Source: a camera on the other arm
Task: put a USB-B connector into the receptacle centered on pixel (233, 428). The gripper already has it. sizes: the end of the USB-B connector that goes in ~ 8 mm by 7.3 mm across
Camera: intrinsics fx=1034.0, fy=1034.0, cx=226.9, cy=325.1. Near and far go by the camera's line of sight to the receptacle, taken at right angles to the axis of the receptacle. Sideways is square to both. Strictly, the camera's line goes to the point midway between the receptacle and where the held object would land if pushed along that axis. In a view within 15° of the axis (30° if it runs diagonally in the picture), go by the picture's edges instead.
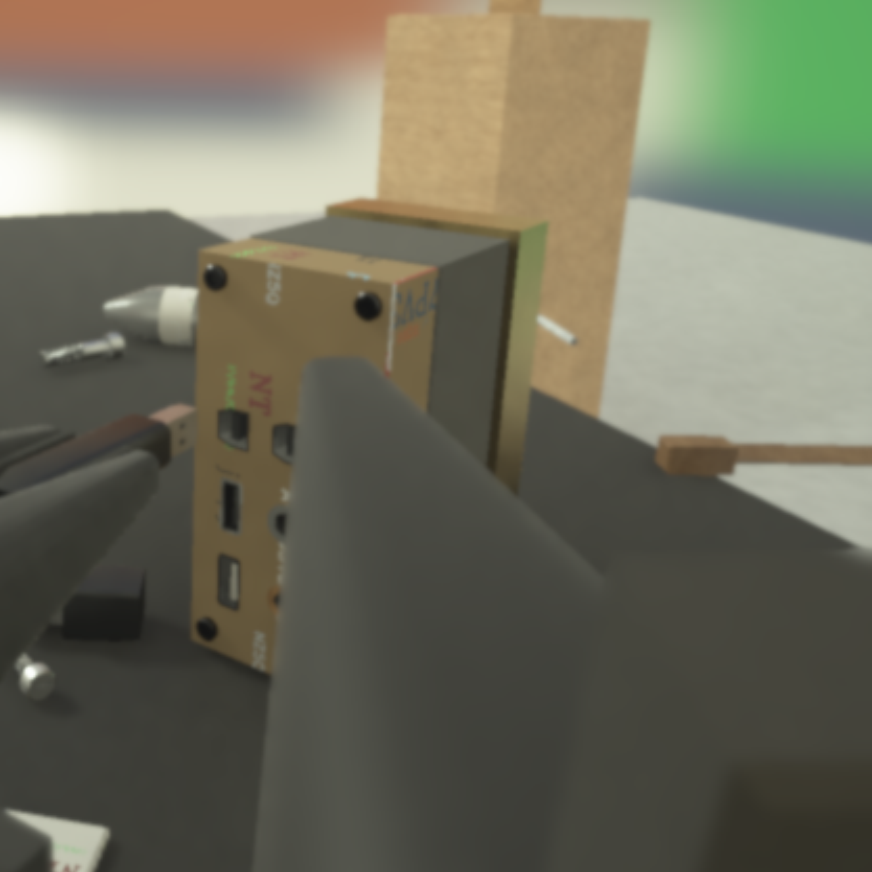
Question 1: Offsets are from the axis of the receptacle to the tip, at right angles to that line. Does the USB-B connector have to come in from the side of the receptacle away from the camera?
No
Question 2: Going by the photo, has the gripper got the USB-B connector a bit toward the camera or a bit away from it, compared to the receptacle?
A bit toward the camera, 6.7 mm.
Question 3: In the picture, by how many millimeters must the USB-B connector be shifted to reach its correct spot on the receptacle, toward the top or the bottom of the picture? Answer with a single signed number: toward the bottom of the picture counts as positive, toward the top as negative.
+5.8 mm
